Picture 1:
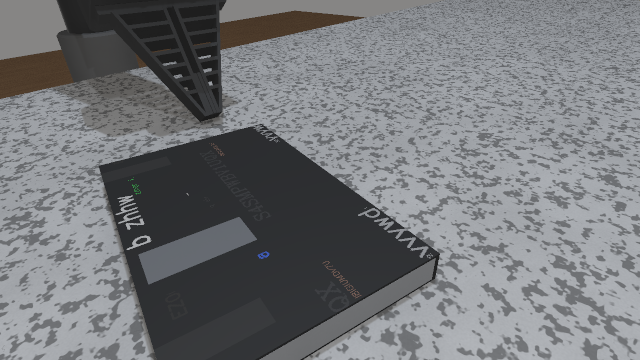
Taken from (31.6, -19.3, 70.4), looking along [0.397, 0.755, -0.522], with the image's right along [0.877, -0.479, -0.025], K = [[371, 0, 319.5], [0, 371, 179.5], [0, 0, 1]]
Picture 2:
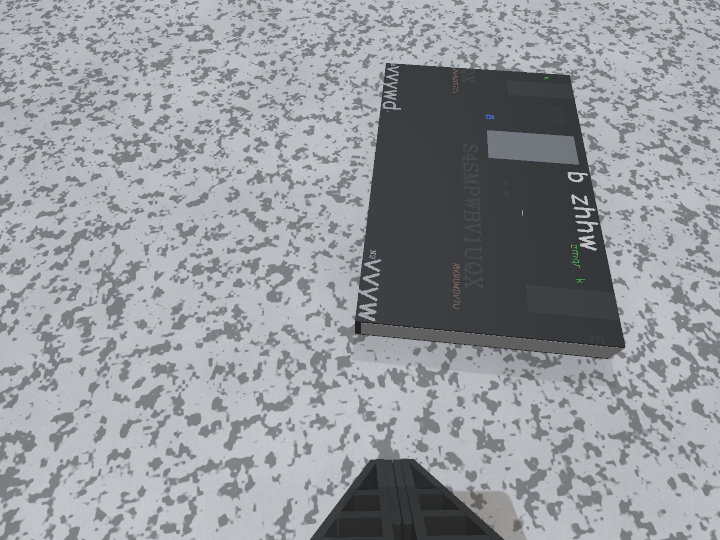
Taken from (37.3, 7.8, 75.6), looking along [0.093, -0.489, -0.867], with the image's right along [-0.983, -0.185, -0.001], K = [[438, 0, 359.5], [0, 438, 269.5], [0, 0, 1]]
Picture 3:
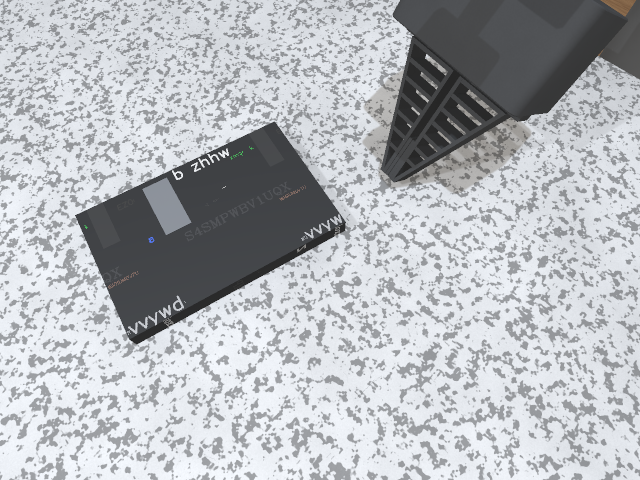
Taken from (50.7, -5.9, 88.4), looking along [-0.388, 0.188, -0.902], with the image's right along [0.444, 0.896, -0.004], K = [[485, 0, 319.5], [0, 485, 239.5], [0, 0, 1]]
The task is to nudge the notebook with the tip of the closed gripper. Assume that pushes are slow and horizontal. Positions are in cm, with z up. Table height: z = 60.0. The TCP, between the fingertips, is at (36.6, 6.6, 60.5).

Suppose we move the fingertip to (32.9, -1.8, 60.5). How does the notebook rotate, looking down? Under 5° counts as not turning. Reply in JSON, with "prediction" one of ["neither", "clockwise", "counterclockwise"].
{"prediction": "counterclockwise"}
